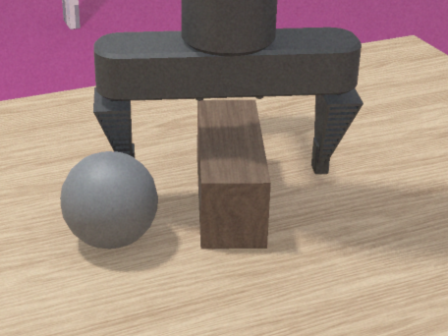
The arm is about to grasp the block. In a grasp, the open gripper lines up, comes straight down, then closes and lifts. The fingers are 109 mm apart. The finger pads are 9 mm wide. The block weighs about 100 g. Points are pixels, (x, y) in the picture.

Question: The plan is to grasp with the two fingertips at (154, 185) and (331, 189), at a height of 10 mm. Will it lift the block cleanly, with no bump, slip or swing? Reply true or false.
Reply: true
